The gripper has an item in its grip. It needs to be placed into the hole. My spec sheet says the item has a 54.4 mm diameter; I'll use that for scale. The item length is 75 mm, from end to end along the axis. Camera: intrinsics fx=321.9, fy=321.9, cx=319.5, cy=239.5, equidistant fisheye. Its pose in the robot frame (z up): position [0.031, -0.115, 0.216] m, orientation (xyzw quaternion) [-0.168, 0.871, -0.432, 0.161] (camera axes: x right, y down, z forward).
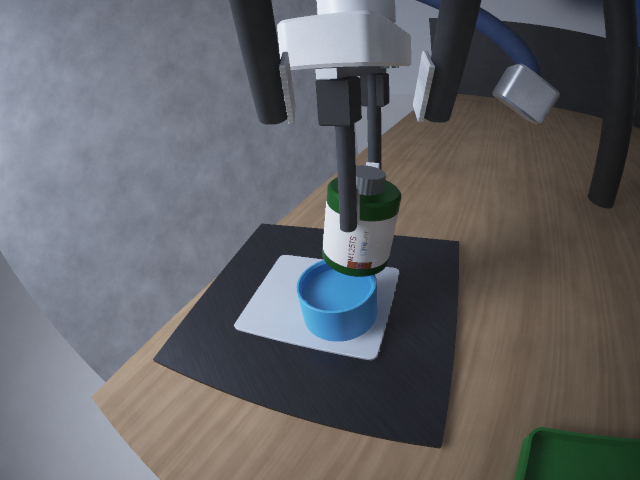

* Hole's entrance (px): (336, 282)
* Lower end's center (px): (355, 257)
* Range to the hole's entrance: 25.5 cm
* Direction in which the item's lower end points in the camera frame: [-0.06, 0.83, 0.55]
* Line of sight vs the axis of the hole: 47°
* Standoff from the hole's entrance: 7.0 mm
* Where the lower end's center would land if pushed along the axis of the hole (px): (355, 263)
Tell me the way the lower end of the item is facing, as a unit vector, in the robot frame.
[0.16, 0.11, -0.98]
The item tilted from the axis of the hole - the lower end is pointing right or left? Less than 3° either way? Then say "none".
Left
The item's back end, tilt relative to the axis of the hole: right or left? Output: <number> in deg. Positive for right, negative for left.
11
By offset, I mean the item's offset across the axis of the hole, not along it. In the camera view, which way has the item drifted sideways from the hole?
To the right
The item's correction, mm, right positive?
-17.5 mm
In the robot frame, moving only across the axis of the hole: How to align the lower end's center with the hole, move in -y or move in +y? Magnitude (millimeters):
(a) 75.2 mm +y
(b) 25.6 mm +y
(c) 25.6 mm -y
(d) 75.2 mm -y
b
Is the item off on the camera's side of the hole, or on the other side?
the other side
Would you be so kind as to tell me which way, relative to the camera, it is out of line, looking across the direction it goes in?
Away from the camera
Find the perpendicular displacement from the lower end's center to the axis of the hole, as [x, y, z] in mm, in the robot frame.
[6.8, 25.6, 0.0]
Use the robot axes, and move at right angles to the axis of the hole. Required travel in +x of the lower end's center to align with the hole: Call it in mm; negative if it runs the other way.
6.8
